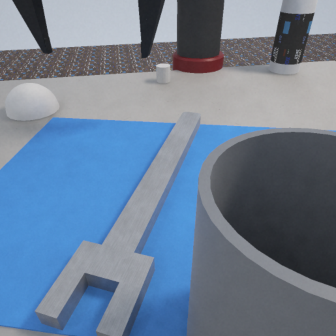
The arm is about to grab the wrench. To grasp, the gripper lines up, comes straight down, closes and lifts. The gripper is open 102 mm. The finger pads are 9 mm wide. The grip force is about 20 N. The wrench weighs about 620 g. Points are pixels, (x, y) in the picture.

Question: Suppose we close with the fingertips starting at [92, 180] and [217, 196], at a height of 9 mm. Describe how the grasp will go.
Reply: It's held firmly, and lifts cleanly.
